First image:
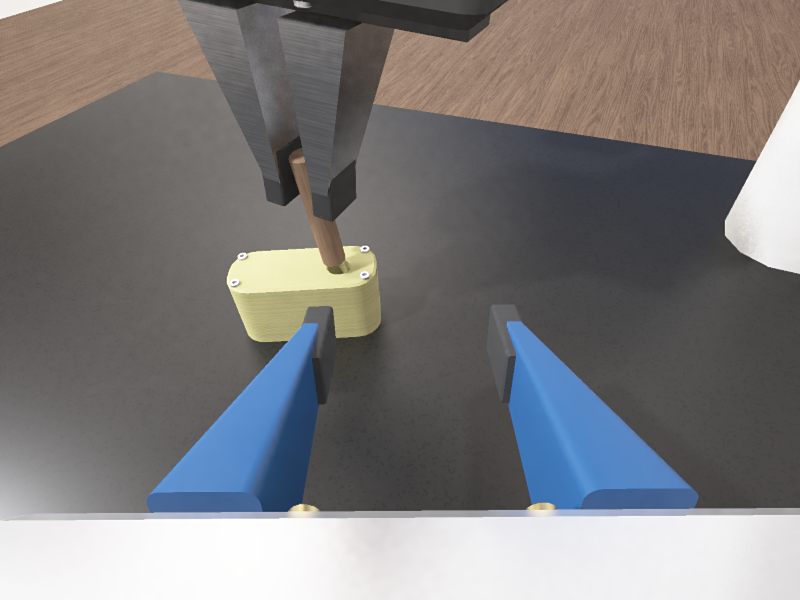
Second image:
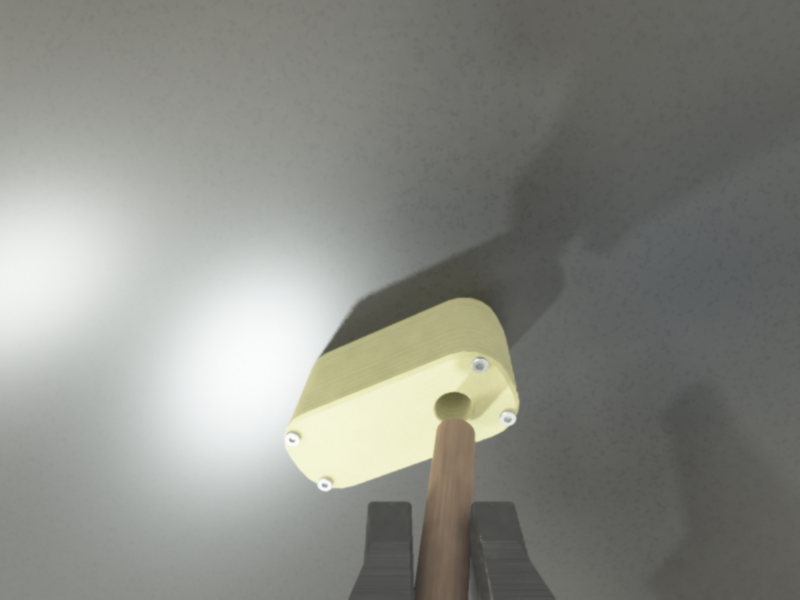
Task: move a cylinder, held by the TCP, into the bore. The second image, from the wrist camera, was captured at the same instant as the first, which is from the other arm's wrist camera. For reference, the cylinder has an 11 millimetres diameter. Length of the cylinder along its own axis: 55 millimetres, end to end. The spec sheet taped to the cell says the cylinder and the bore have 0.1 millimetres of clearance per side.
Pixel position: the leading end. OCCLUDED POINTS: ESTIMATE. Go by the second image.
(455, 431)
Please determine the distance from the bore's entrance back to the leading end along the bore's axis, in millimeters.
6.2 mm
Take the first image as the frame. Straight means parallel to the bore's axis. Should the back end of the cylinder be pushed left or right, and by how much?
Right, 5°
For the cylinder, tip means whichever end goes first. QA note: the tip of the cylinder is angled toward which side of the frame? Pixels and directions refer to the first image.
Right
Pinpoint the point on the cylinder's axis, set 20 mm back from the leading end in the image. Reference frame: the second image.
(450, 485)
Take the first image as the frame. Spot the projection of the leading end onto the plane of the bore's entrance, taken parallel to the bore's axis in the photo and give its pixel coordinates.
(336, 270)
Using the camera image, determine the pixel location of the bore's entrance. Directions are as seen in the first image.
(338, 266)
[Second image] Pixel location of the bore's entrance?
(454, 408)
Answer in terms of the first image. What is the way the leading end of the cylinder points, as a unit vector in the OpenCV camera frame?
[0.13, 0.69, 0.71]
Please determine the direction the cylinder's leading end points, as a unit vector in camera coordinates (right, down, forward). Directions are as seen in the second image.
[0.15, -0.46, 0.87]
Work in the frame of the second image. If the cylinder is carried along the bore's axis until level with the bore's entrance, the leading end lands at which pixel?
(455, 417)
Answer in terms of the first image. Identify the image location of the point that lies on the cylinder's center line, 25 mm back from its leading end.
(321, 217)
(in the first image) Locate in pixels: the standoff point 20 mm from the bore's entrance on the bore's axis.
(333, 233)
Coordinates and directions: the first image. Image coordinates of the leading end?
(334, 260)
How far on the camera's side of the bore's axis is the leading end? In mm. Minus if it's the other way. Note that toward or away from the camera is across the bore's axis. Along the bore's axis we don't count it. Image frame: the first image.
2.8
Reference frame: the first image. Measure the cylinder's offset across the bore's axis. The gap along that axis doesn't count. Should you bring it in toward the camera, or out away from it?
Out away from it
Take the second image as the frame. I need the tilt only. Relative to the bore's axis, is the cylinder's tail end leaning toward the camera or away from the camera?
away
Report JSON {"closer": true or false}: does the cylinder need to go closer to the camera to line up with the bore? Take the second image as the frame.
{"closer": true}
